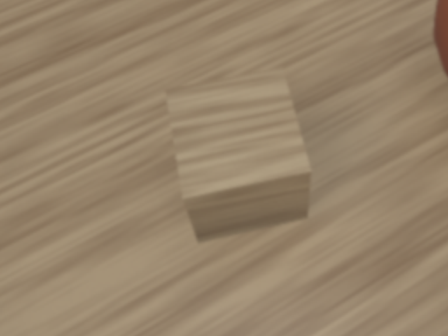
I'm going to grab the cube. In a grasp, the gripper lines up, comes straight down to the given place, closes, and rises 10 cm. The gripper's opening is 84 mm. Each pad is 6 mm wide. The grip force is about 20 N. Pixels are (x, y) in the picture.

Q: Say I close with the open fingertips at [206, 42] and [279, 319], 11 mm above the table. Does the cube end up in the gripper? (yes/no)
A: yes
